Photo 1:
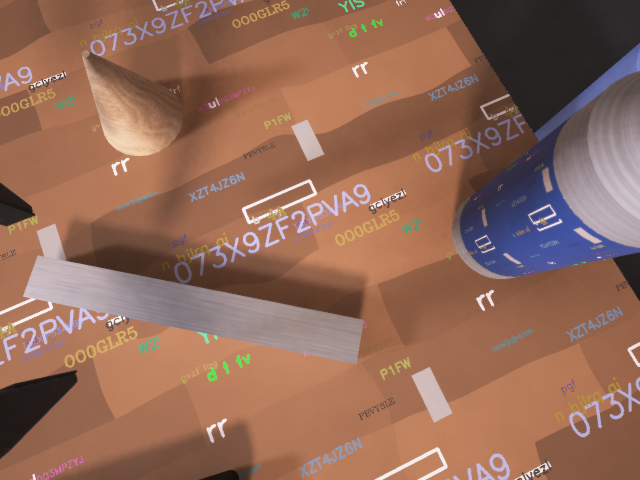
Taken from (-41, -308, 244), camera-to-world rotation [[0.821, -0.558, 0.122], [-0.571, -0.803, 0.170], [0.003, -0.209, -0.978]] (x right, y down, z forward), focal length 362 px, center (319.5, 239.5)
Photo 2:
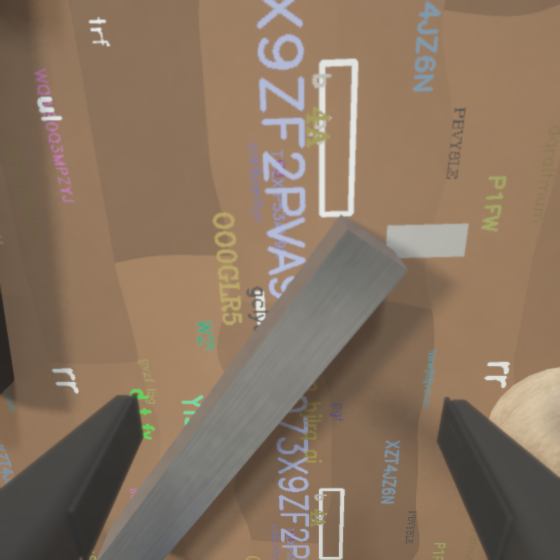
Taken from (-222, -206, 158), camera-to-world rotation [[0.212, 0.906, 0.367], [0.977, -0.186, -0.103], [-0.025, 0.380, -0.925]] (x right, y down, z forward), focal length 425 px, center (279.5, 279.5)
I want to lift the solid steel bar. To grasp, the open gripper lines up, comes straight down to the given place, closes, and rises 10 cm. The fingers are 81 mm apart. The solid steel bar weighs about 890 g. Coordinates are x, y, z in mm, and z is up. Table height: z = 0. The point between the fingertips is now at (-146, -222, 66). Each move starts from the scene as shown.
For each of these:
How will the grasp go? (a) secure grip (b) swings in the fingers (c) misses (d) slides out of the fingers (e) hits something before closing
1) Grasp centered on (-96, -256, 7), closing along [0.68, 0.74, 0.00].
a
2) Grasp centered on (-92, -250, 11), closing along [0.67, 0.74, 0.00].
a
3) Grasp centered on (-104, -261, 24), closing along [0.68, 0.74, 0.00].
c
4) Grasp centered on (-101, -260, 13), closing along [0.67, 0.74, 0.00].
a
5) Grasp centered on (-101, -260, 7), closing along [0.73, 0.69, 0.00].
a
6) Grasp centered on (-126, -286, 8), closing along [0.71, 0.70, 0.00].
e
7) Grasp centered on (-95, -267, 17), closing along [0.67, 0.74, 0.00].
a
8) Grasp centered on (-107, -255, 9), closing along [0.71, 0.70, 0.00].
a
